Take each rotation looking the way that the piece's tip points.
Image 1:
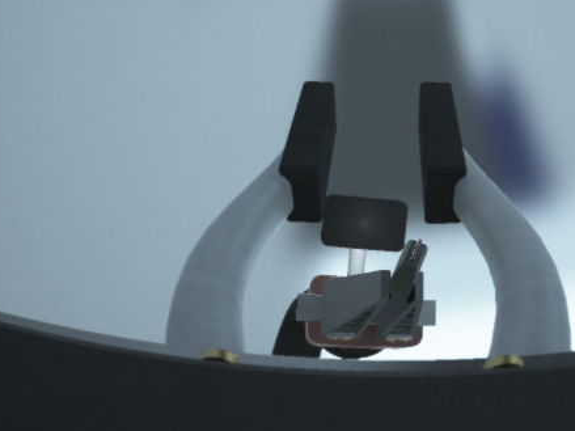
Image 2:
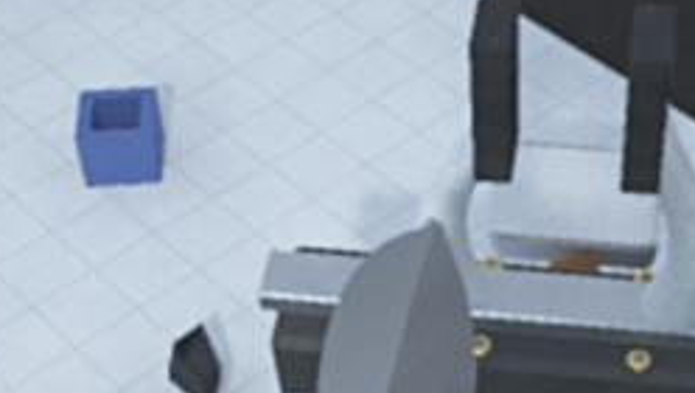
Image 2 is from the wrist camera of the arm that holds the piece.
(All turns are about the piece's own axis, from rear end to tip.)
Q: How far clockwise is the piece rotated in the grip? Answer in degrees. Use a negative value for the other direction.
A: -21
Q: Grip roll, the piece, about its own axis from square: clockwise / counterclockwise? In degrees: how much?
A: 21° counterclockwise
